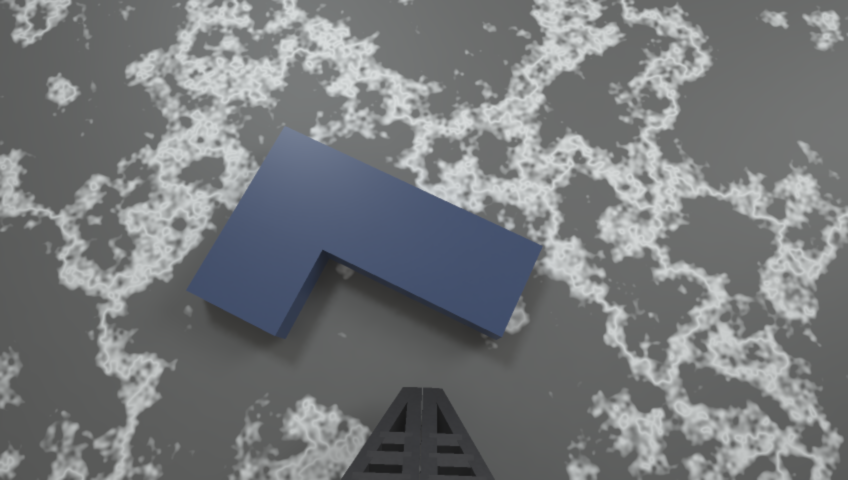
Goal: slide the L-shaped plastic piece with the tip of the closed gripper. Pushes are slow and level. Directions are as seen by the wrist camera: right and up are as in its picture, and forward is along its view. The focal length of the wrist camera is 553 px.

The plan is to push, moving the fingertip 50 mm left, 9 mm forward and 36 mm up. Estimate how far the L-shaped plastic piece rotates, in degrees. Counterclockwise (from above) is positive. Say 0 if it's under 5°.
-33
